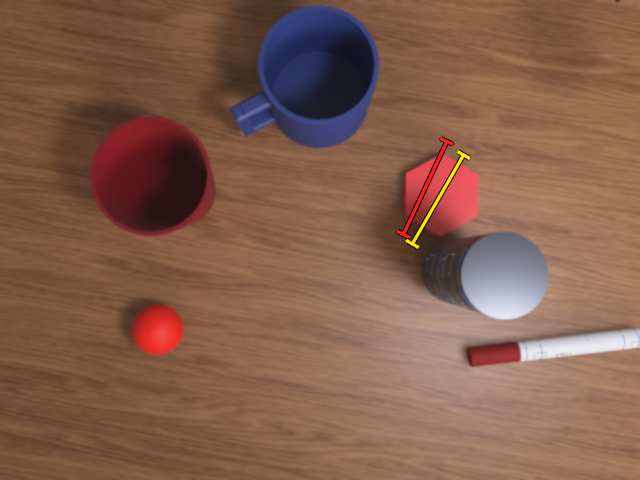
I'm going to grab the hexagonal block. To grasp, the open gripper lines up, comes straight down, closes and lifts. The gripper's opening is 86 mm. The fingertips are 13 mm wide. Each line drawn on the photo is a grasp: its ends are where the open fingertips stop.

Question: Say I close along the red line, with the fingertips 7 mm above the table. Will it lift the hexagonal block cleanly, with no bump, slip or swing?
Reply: Yes
